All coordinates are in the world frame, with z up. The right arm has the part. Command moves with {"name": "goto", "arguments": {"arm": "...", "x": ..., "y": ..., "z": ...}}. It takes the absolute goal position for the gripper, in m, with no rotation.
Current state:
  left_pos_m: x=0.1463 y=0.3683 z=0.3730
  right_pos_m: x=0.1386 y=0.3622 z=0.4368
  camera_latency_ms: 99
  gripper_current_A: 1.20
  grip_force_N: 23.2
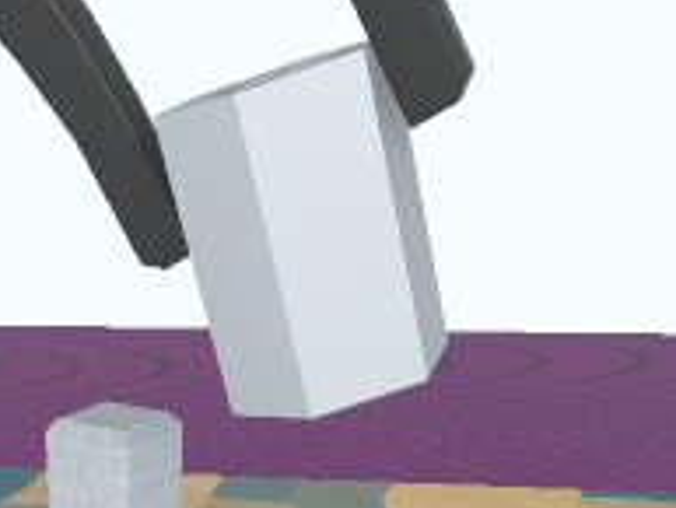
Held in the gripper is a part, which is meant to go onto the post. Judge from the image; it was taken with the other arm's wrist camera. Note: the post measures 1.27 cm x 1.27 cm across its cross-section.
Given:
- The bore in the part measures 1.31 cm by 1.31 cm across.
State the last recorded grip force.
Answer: 23.2 N
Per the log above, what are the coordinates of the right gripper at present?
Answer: x=0.1386 y=0.3622 z=0.4368
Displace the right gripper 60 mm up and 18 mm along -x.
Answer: {"name": "goto", "arguments": {"arm": "right", "x": 0.1206, "y": 0.3622, "z": 0.4968}}
